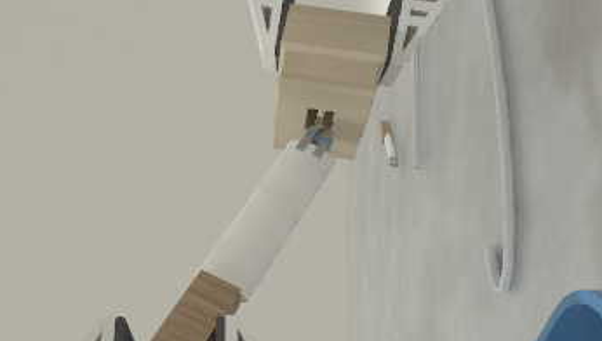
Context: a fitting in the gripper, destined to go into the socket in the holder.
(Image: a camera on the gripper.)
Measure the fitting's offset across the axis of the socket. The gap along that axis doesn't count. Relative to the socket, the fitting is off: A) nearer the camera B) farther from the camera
B
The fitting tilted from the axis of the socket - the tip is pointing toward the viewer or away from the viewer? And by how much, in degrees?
2 deg away
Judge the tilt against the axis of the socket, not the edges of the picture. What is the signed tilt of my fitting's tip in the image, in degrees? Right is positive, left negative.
18°
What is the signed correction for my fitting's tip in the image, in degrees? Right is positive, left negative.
-18°
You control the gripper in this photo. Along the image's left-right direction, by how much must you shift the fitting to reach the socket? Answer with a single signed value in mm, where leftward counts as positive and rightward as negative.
+1.9 mm
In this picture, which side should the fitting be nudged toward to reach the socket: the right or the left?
It should be nudged toward the left.
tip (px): (326, 131)
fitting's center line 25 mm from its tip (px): (277, 204)
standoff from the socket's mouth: 2.0 mm
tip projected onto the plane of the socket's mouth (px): (327, 125)
